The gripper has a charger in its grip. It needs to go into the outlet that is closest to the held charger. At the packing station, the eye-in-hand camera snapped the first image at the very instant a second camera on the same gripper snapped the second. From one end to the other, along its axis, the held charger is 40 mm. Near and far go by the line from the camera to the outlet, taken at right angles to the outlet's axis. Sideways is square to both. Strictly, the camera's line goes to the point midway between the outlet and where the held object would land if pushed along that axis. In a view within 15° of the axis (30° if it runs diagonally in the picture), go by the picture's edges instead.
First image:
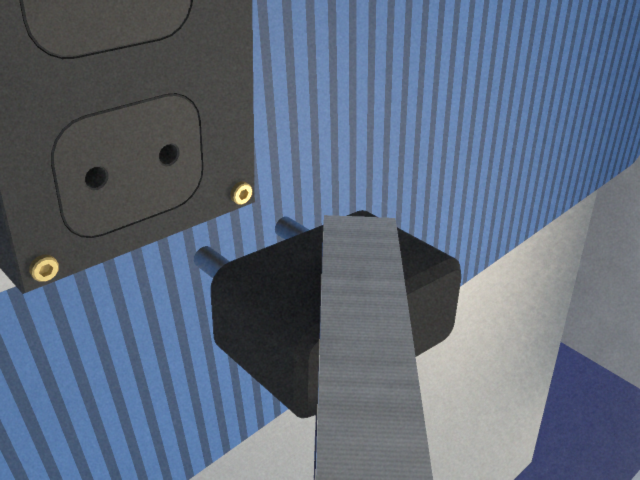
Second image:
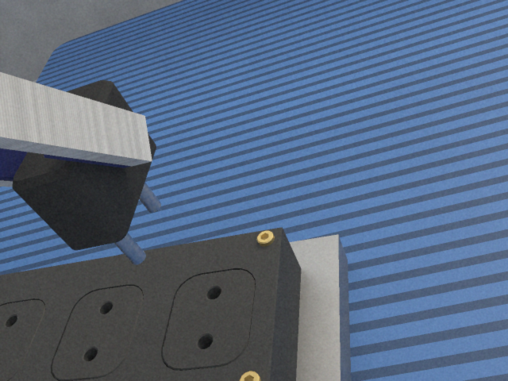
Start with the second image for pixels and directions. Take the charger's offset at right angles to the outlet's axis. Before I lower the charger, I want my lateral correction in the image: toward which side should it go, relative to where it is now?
The right.

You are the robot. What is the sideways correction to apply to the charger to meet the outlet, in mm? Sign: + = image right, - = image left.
+0.9 mm

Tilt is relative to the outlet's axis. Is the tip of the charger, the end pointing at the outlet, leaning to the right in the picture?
Yes

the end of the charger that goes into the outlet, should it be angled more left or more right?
left

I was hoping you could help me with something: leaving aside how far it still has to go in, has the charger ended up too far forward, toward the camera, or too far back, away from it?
back

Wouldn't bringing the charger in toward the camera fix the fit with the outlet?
Yes

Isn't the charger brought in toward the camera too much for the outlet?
No
